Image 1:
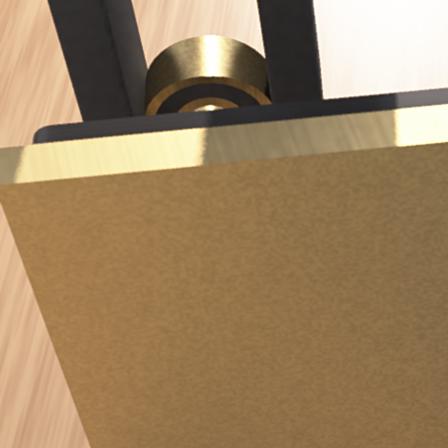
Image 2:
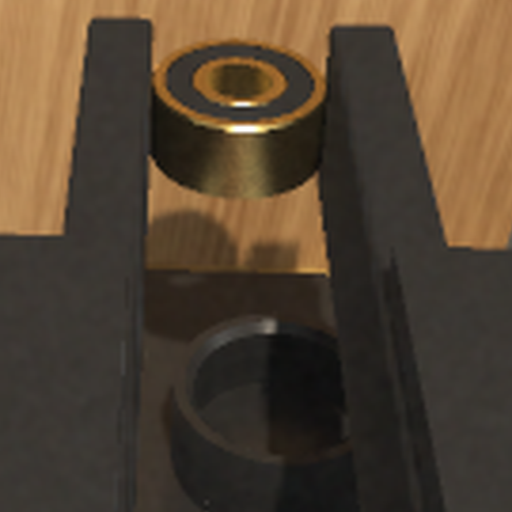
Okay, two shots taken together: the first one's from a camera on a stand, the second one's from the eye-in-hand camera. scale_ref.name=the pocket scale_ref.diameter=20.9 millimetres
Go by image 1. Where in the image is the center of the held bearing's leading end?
(211, 123)

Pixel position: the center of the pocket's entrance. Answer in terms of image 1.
(252, 225)

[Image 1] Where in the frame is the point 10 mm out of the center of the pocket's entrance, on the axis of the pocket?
(250, 172)

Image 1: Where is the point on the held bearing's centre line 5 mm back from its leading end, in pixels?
(210, 101)

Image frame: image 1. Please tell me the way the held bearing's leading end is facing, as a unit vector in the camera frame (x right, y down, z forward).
[0.12, 0.73, -0.67]

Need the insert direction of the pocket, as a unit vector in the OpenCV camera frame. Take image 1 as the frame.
[0.12, 0.73, -0.67]

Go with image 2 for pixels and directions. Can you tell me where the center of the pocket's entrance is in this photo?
(280, 384)

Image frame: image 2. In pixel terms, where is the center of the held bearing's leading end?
(235, 148)

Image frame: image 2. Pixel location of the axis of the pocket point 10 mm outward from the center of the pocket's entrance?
(285, 318)

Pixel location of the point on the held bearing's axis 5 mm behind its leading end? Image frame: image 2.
(237, 112)

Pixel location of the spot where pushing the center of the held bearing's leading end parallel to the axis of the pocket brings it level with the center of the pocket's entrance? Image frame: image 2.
(225, 339)

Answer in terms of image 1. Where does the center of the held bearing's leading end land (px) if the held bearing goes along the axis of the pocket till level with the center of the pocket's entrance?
(213, 266)

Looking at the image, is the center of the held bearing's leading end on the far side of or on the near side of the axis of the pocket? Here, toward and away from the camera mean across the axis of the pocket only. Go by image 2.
Far side

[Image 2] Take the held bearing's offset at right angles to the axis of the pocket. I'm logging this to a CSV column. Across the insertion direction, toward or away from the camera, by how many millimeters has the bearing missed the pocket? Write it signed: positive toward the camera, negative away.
-7.2
